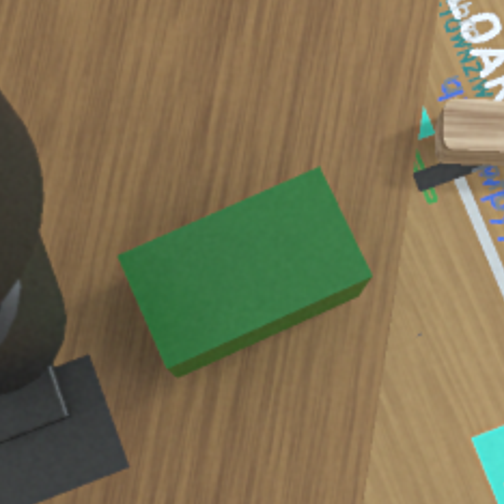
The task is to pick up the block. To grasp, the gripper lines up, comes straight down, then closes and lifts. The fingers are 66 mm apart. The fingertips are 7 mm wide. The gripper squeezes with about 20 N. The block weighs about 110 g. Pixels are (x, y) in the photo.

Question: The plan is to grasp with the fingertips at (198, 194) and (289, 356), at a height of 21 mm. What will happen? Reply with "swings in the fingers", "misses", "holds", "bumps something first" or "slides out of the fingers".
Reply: holds
